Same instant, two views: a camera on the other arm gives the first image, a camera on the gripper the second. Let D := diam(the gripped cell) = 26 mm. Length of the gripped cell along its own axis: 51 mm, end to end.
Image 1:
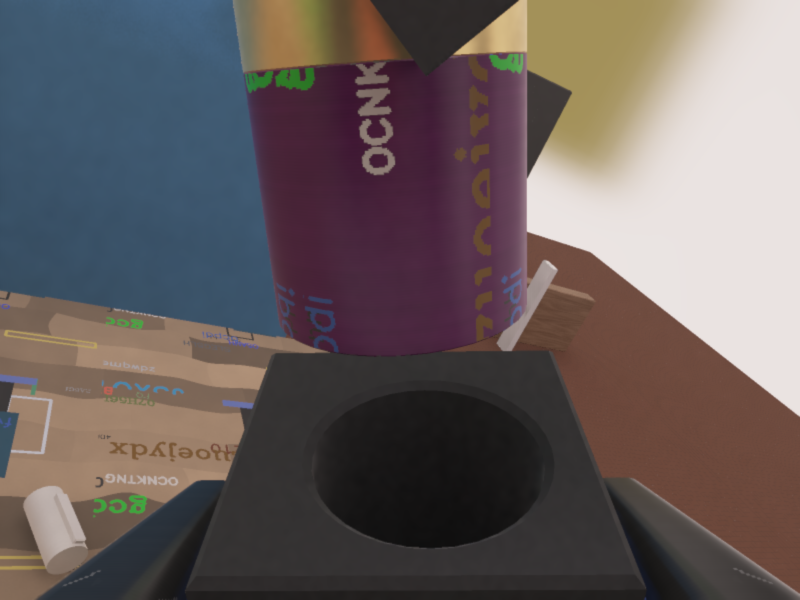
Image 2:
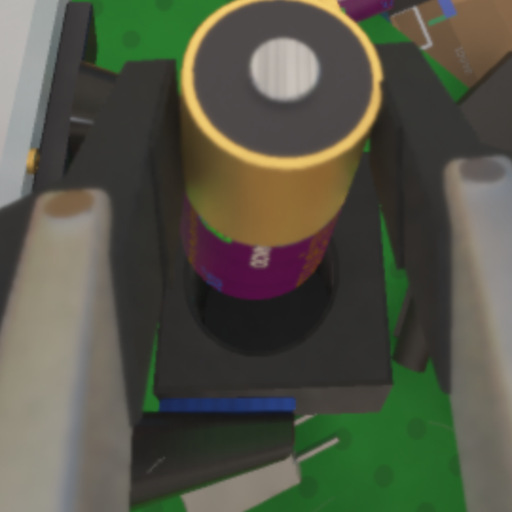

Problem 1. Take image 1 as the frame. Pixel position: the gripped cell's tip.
(402, 306)
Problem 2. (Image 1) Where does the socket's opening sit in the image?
(427, 449)
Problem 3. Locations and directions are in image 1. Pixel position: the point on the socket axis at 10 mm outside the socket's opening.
(427, 380)
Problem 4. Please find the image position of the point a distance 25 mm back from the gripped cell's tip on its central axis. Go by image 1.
(384, 55)
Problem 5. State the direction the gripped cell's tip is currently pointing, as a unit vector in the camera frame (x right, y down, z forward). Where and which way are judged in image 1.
[0.07, 0.94, 0.34]
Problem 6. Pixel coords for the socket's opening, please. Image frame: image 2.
(261, 270)
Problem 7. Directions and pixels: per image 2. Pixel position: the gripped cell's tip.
(255, 221)
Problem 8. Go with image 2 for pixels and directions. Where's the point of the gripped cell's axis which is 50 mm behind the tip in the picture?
(284, 72)
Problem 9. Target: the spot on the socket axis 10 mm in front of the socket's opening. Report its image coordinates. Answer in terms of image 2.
(259, 254)
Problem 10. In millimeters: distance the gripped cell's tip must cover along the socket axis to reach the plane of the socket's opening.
19.5 mm
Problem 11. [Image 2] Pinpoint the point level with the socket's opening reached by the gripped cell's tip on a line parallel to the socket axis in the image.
(260, 255)
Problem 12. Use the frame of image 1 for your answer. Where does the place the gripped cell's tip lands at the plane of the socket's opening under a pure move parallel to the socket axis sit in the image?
(405, 451)
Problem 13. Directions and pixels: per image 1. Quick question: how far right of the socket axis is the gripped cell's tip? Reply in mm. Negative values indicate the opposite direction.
-2.7
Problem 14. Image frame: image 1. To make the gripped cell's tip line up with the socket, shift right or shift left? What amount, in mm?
Right, 2.7 mm
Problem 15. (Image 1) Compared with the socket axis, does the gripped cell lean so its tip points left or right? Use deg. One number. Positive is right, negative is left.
+3
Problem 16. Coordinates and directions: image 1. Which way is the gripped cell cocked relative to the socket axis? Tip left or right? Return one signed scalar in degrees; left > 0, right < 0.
-3
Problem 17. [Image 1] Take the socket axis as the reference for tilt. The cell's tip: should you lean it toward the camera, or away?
away
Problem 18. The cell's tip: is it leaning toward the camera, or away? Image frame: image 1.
toward
